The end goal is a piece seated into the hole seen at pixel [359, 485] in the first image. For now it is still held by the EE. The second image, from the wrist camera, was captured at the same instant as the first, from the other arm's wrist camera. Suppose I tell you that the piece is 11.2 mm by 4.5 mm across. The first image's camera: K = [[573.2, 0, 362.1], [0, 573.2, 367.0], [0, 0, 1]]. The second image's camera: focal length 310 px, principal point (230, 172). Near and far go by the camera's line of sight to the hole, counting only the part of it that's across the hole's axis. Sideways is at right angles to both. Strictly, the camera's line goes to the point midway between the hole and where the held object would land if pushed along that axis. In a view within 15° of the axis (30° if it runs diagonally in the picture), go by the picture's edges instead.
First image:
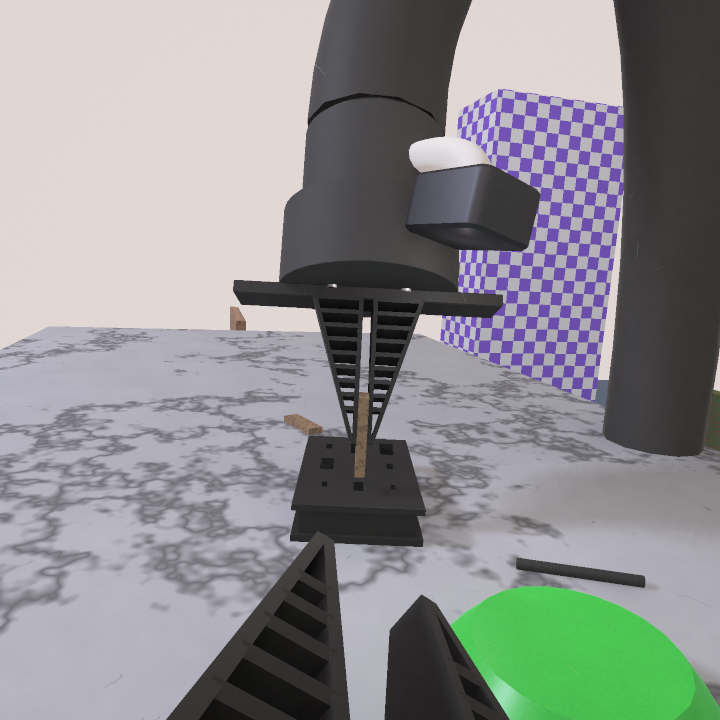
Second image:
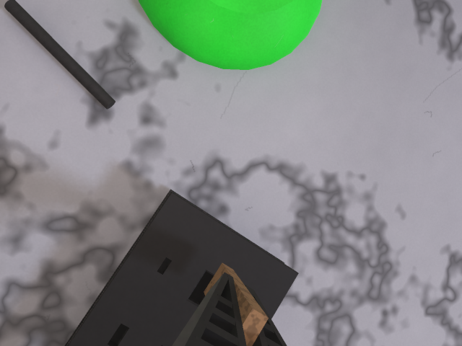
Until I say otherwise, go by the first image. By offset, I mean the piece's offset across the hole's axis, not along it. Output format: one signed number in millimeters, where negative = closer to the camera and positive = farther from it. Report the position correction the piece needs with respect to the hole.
7
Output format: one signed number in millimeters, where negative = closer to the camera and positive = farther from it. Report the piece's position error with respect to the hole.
-7
